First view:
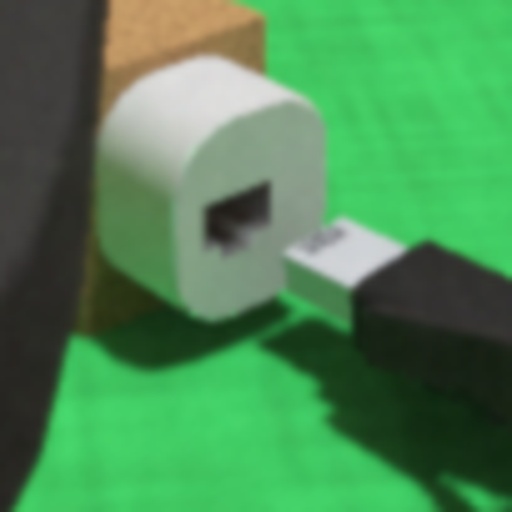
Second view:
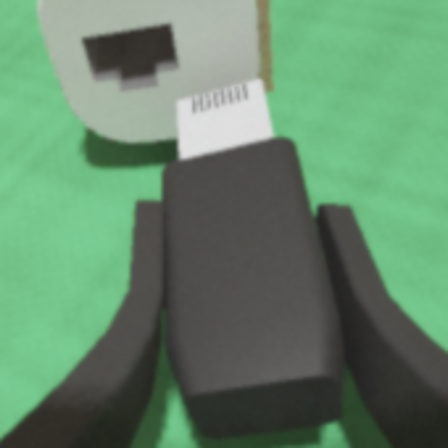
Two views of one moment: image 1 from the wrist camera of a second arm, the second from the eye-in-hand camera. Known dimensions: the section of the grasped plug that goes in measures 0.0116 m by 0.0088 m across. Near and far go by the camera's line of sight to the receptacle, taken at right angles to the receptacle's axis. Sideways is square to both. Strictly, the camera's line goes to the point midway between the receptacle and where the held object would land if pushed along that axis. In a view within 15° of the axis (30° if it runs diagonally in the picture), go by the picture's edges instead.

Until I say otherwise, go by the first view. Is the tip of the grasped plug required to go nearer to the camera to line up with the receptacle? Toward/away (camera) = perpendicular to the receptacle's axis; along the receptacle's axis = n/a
Yes

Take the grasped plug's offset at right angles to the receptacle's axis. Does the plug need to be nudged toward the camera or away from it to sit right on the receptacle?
Toward it

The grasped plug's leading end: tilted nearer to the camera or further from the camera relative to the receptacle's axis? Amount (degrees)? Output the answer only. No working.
0 deg

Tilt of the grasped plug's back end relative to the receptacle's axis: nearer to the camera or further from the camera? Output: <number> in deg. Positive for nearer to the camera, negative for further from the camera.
0

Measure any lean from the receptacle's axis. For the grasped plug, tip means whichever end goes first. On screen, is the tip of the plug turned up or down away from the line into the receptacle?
down

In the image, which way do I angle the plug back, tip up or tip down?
Tip up
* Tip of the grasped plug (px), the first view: (313, 254)
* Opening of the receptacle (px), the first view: (237, 215)
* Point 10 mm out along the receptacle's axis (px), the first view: (286, 243)
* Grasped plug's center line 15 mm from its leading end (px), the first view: (391, 293)
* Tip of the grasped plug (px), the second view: (223, 108)
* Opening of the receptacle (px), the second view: (131, 53)
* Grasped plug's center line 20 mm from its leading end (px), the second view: (236, 209)
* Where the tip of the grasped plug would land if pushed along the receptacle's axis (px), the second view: (222, 94)
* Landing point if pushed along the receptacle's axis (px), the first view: (298, 245)

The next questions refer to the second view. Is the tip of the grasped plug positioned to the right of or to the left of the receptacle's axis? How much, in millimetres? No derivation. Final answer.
13 mm right

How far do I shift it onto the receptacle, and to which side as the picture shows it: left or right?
13 mm to the left
